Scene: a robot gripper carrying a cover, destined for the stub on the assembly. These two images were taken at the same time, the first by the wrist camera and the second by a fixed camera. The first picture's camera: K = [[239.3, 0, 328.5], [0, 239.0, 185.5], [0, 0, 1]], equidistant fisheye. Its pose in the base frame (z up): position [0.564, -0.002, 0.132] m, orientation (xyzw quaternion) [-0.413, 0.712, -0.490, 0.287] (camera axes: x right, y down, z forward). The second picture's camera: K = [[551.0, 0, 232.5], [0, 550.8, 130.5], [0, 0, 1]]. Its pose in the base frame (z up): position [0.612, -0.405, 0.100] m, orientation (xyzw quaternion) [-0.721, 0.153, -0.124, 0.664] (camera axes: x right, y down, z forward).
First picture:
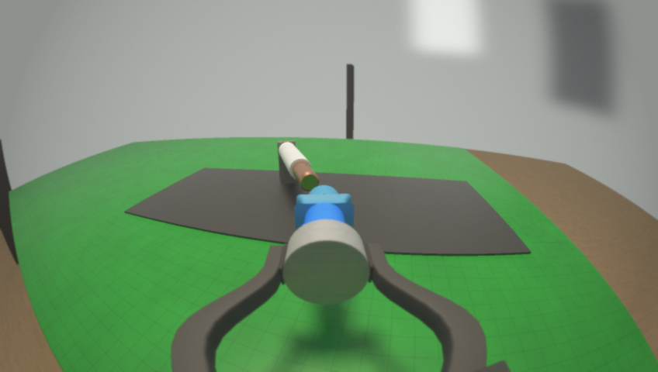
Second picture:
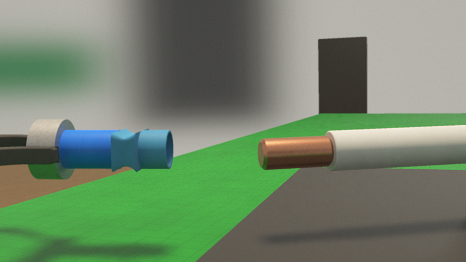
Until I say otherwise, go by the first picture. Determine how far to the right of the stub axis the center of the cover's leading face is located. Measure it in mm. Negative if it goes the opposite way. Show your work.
Leading end at (323, 200), stub at (309, 182)
Gap along the axis ≈ 56.8 mm
Pushed straight on, it lands at (306, 177)
Its miss has a component of 2.8 px to the left
Scale that way ≈ 1.02 px/mm
Offset = 2.8 / 1.02 = 2.7 mm
So: -2.7
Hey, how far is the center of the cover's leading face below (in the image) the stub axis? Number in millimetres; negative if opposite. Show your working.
Leading end at (323, 200), stub at (309, 182)
Gap along the axis ≈ 56.8 mm
Pushed straight on, it lands at (306, 177)
Its miss has a component of 5.4 px toward the top of the picture
Scale that way ≈ 0.99 px/mm
Offset = 5.4 / 0.99 = 5.5 mm
So: -5.5
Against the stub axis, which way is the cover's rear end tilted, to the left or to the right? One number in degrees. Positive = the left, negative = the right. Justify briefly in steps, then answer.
Leading end at (323, 200)
50 mm back along its center line: (324, 236)
If it were straight, that would be at (349, 235)
The difference has a component of 23.5 px to the left
At about 1.73 px/mm, that's 23.5 / 1.73 = 13.6 mm
Its rear end leans asin(13.6 / 50) = 16° that way, so its leading end points to the right
So: 16
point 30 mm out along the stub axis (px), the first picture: (317, 193)
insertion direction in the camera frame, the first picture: [-0.30, -0.34, 0.89]
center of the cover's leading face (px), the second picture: (169, 149)
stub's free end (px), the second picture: (260, 154)
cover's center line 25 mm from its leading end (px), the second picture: (130, 149)
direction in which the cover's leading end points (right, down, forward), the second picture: [1.00, 0.00, -0.09]
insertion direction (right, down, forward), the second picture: [0.98, -0.04, 0.18]
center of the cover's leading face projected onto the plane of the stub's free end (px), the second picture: (259, 145)
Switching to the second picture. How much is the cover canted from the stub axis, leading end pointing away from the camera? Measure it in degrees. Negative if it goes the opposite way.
-16
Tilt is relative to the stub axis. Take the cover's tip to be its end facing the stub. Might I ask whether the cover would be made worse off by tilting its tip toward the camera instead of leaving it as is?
Yes
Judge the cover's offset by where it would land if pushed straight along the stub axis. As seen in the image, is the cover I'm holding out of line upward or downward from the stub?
upward
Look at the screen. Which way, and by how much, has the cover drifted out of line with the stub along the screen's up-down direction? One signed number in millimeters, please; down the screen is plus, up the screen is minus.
-5.8 mm
